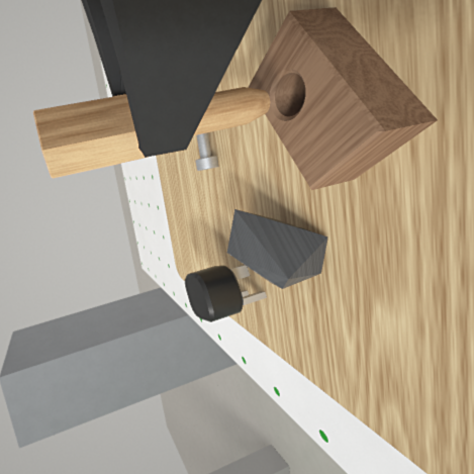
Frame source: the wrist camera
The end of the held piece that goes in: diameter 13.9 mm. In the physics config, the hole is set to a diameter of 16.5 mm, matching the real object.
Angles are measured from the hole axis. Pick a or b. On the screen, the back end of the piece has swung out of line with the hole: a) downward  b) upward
a
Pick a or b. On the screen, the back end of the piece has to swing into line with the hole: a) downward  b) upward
b
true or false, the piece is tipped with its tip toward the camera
true
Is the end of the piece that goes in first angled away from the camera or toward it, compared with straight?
toward
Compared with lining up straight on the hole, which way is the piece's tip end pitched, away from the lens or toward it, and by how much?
Toward the lens, 2°
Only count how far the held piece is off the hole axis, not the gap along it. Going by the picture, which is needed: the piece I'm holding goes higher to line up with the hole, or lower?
higher
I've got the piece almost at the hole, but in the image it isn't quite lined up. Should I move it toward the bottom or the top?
top
